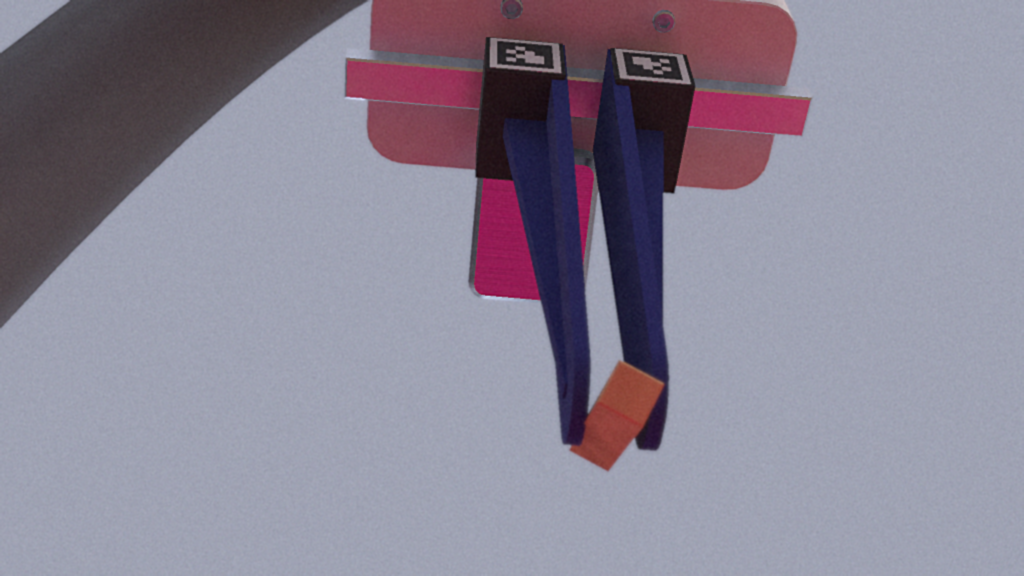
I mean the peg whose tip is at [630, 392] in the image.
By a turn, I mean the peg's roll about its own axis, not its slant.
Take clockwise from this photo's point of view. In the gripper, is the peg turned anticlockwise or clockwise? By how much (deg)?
25° clockwise
